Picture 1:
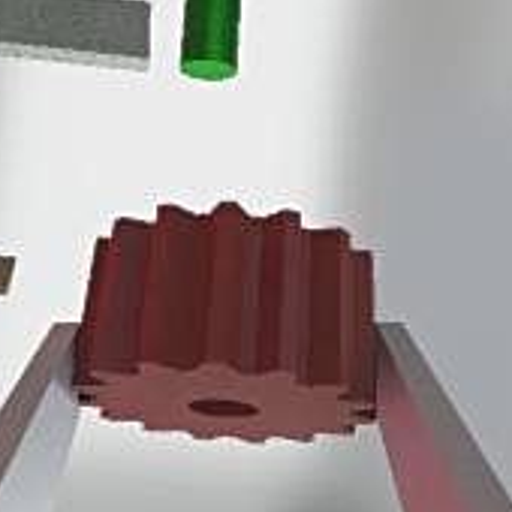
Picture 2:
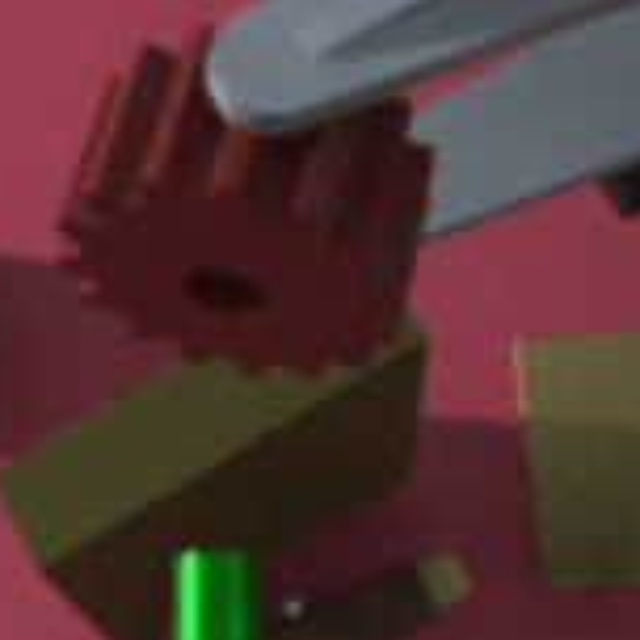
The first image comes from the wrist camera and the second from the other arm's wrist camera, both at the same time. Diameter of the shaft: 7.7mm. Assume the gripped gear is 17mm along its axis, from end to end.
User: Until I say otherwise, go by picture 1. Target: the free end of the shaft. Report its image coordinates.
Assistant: (208, 70)

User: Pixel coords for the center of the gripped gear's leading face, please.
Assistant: (234, 264)

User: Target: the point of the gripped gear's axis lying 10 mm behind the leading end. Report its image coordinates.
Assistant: (227, 347)

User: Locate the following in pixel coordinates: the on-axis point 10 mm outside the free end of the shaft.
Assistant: (203, 144)

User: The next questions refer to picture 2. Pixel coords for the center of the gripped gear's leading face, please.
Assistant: (225, 293)

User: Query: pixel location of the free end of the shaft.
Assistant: (214, 563)

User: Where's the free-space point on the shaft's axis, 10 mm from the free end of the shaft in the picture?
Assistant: (214, 460)

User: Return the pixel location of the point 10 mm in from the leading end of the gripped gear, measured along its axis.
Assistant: (250, 205)

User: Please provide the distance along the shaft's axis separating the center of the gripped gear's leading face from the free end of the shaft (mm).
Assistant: 25.0

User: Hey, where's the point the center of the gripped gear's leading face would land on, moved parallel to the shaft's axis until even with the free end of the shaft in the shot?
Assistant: (226, 549)

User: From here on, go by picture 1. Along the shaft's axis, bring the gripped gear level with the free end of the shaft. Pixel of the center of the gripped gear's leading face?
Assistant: (244, 70)

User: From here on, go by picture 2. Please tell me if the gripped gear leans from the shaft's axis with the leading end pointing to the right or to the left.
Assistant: left

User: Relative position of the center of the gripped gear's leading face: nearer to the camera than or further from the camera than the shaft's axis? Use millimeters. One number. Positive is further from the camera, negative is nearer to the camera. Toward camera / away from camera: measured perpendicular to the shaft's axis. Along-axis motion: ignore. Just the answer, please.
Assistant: -4.7

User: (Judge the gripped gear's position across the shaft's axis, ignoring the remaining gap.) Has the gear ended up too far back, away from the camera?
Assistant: No

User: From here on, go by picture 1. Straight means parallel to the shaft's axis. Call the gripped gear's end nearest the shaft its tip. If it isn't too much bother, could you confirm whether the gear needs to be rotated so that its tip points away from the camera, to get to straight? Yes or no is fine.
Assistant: No

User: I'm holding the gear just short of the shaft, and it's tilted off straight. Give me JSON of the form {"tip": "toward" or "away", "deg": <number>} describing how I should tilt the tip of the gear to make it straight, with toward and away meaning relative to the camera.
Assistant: {"tip": "toward", "deg": 15}
